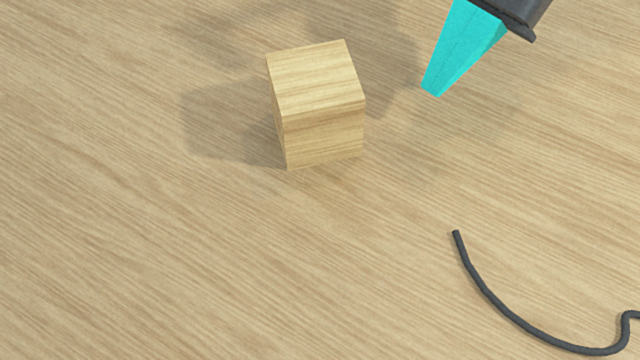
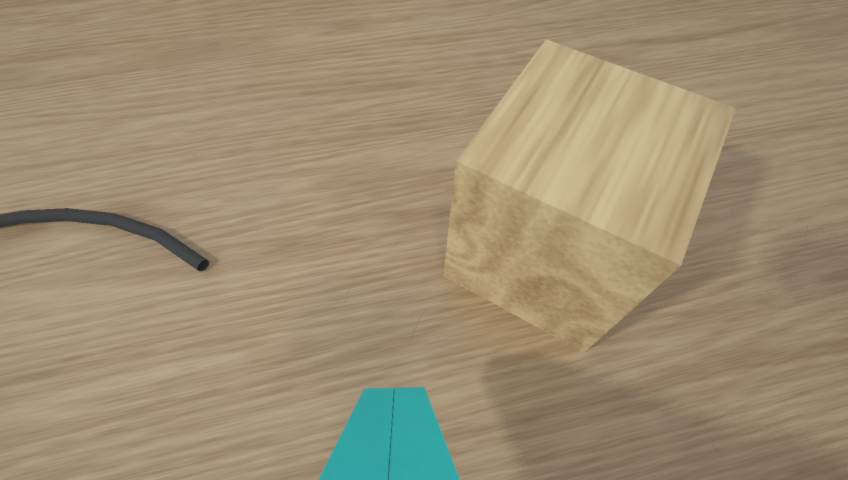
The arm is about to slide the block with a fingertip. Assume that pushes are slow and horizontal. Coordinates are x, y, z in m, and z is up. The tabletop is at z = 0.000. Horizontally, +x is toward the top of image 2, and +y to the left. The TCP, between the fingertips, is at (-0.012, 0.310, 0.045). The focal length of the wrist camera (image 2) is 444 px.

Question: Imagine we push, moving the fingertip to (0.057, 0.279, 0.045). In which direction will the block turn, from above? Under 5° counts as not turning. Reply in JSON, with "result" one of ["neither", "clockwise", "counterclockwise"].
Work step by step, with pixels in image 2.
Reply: The push goes from (395, 396) to (488, 192).
In image 2, it goes mostly up.
The center of mass is at (566, 205). Projected to the push's height, it's at (572, 192).
The push's line passes left of the center of mass.
Pushing up, left of the center of mass, turns it clockwise.
Answer: {"result": "clockwise"}

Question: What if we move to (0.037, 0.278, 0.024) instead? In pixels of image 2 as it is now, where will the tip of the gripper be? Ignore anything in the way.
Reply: (487, 270)

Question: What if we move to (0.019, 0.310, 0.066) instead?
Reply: (395, 258)

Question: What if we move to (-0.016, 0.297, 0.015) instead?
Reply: (439, 428)

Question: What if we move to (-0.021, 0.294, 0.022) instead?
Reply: (449, 444)
